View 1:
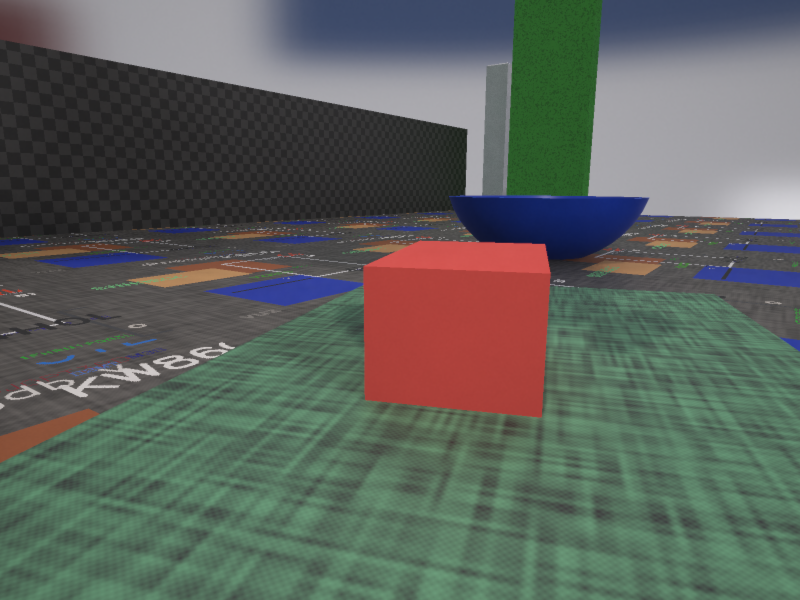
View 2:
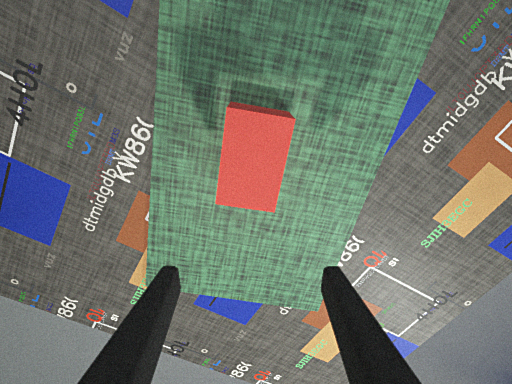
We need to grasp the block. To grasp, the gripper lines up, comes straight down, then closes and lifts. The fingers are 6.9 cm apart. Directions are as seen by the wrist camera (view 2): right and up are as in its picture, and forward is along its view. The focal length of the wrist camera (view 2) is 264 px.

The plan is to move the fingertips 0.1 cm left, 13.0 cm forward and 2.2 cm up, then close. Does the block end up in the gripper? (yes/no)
no
